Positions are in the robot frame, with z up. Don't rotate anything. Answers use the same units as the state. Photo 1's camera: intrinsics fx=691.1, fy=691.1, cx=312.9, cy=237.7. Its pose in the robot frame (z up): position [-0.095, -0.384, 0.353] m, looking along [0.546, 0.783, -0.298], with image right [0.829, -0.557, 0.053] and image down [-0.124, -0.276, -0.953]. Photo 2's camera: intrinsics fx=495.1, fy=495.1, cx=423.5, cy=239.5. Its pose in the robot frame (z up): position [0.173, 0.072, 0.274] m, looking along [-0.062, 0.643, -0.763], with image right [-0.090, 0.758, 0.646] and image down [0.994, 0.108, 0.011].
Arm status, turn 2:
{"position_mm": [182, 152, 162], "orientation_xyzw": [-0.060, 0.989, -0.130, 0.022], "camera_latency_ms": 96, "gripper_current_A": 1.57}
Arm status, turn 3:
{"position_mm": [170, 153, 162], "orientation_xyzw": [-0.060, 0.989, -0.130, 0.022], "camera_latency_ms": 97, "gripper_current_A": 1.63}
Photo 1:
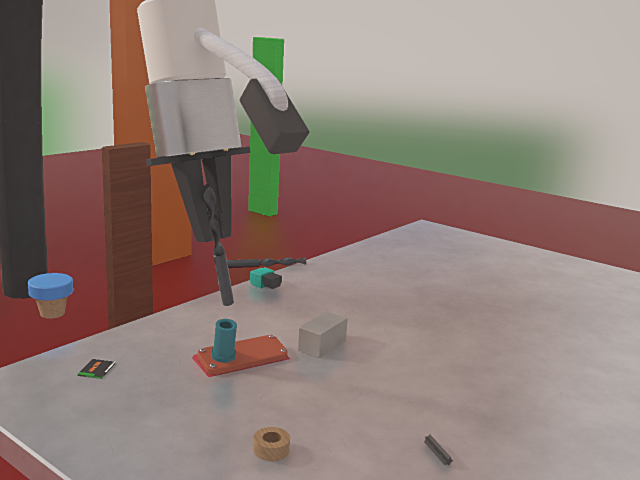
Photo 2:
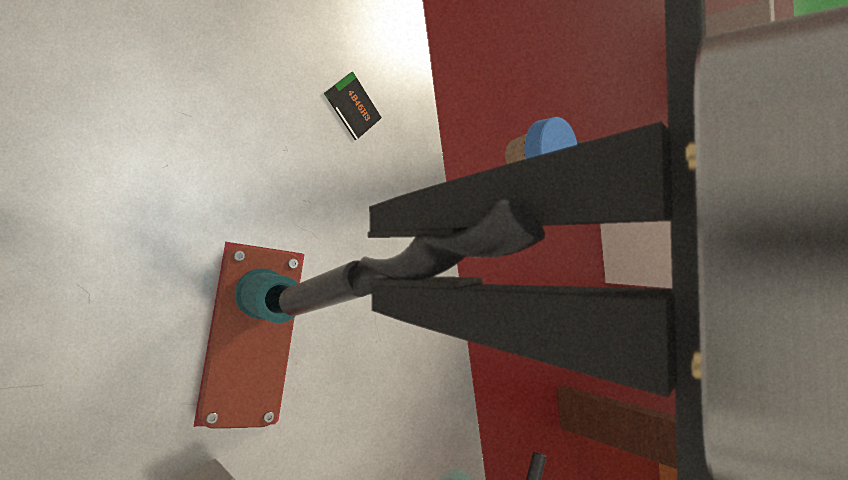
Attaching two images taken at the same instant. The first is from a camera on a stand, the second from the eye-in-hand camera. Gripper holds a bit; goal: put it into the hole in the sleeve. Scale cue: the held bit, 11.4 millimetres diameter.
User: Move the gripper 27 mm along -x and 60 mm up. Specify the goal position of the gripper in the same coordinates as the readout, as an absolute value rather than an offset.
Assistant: [143, 153, 222]

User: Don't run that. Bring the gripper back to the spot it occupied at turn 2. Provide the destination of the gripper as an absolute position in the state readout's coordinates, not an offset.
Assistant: [182, 152, 162]
